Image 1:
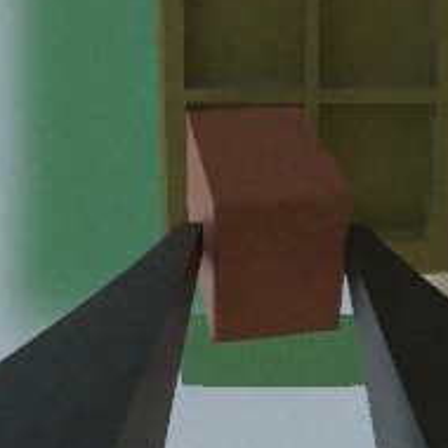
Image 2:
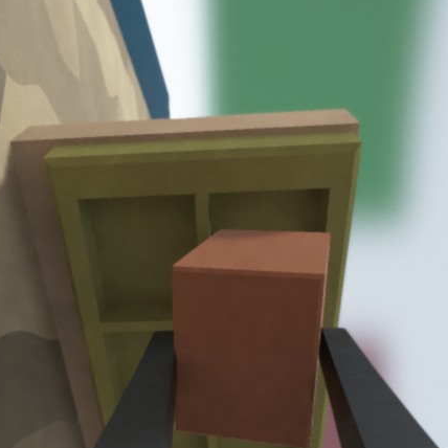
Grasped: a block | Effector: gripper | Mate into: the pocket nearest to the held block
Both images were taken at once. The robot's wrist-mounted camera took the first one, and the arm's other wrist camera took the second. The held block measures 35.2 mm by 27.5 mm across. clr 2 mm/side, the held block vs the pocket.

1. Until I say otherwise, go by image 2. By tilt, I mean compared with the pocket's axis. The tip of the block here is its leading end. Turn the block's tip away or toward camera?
toward
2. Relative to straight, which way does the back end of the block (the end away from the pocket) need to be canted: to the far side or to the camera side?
Far side
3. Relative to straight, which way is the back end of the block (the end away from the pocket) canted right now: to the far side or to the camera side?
Camera side
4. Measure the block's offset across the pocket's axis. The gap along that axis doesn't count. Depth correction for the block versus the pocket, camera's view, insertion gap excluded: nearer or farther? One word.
nearer
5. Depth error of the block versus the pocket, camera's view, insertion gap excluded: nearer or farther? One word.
farther
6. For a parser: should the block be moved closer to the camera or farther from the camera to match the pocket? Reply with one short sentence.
It should be moved closer to the camera.
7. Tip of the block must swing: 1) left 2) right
1
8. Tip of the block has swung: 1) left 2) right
2
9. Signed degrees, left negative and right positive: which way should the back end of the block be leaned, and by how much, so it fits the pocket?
+10°
